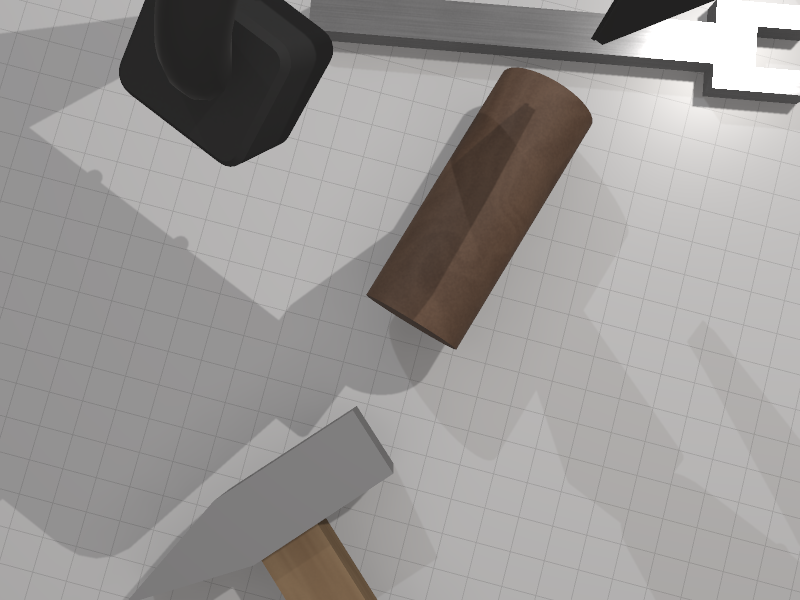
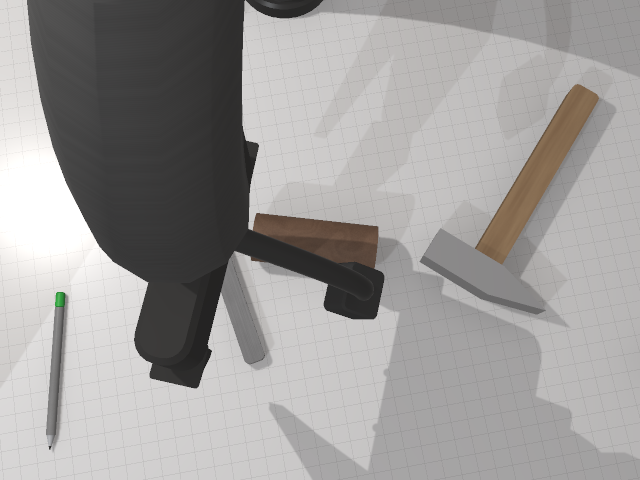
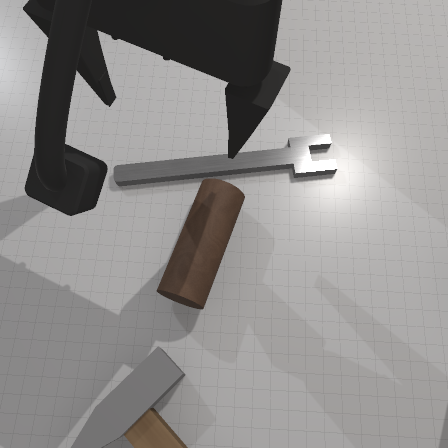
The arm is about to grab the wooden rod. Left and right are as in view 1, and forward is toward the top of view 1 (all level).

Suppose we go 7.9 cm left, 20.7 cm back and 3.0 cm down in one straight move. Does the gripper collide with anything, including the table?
No
